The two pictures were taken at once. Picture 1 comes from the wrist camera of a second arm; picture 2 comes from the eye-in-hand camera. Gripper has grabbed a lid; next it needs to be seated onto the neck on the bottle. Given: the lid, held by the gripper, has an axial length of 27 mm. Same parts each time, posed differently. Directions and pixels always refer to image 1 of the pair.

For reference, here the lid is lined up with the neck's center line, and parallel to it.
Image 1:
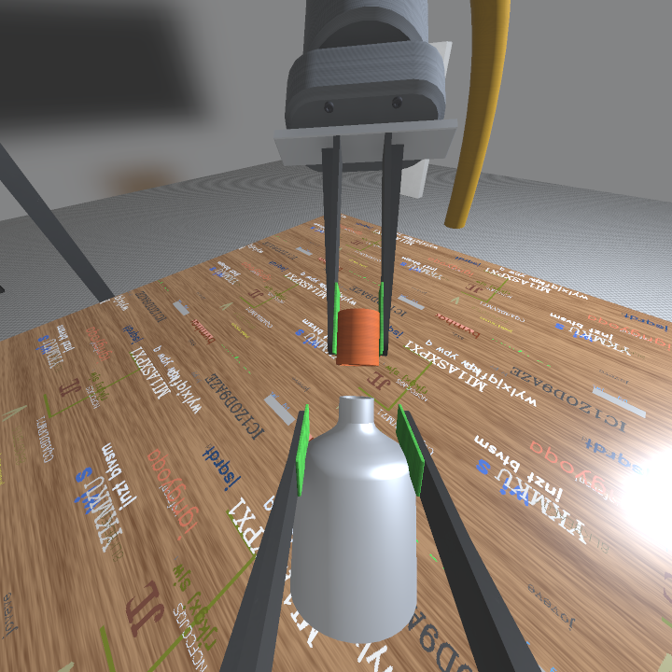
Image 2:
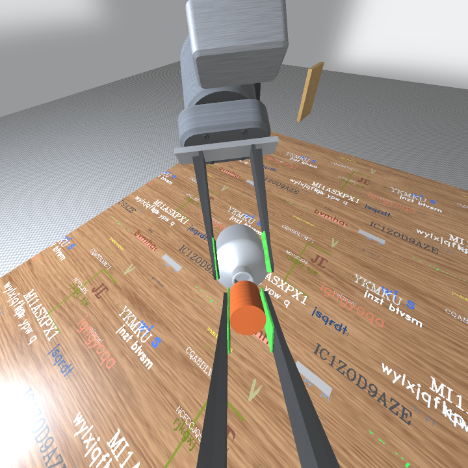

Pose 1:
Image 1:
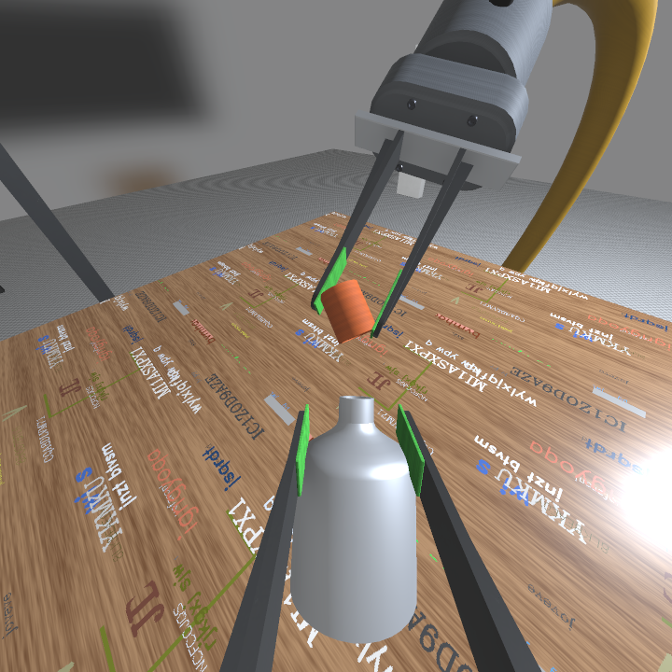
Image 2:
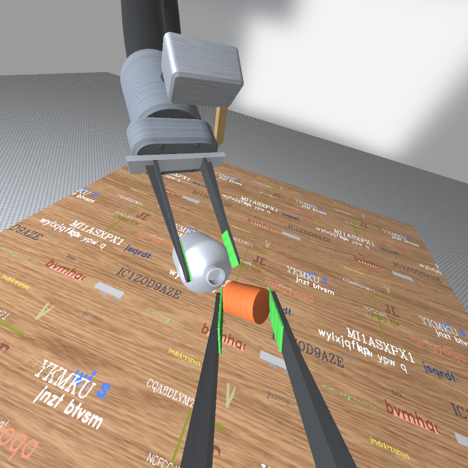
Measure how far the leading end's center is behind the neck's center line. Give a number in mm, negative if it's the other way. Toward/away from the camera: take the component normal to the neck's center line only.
2
